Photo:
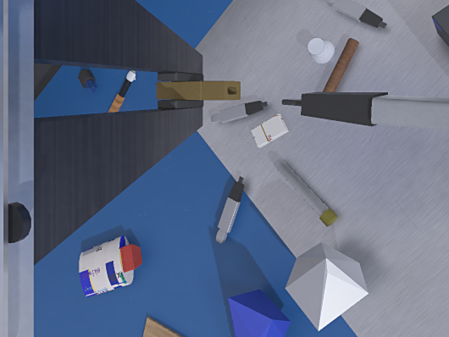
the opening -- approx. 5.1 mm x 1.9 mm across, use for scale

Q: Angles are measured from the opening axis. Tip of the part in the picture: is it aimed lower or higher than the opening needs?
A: higher
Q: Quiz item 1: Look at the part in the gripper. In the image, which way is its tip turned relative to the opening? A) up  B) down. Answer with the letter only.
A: A
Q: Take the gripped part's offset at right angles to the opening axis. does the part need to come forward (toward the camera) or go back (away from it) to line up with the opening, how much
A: back, 3.0 mm
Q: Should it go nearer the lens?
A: No
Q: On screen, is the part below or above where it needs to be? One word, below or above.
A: below
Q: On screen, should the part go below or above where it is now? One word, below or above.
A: above
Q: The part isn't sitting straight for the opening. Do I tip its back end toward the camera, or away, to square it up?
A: Away
